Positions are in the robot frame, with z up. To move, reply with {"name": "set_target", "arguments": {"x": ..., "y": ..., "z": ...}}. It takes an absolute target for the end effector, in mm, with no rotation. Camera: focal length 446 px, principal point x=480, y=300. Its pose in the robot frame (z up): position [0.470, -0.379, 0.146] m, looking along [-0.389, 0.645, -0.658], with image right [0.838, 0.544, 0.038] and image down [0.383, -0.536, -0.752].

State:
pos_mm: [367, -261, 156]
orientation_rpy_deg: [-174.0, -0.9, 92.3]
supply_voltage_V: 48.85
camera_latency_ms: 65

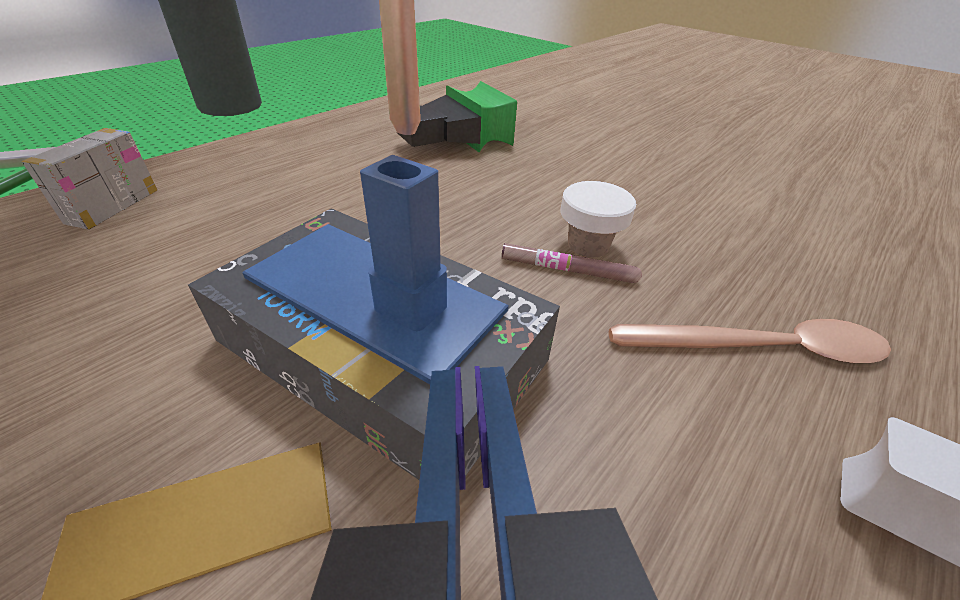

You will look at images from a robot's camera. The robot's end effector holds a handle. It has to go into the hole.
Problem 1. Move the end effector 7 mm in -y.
{"name": "set_target", "arguments": {"x": 367, "y": -268, "z": 156}}

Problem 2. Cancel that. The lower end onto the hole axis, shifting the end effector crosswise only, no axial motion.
{"name": "set_target", "arguments": {"x": 382, "y": -282, "z": 156}}
